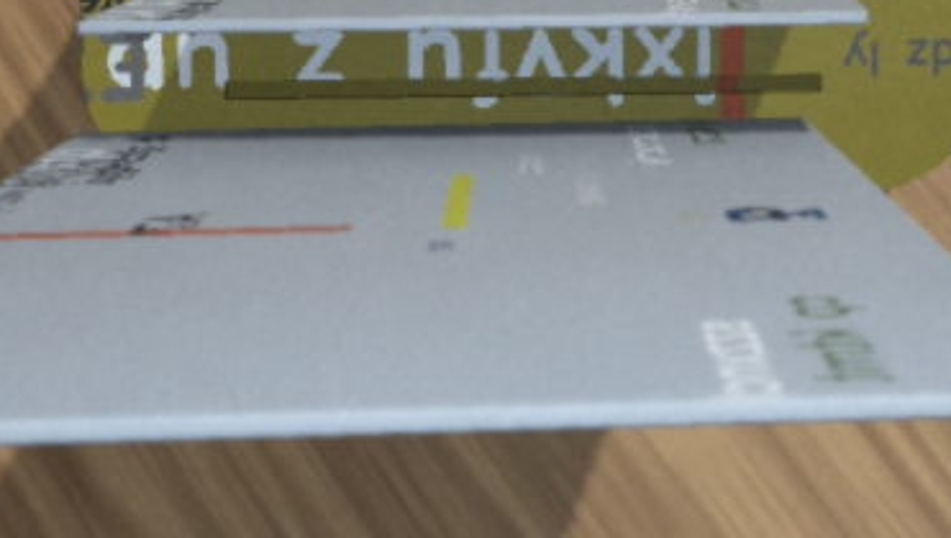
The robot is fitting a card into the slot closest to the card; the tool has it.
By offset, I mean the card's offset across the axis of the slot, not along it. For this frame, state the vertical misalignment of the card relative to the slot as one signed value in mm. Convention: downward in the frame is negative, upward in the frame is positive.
+1.7 mm

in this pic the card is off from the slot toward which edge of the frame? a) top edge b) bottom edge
a

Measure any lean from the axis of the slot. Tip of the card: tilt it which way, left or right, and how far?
4° to the right

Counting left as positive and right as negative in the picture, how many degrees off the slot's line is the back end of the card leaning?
-4°

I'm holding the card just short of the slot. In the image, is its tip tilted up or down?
Down

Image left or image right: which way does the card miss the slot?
Image left

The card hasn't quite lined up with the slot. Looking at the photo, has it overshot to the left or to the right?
It has overshot to the left.
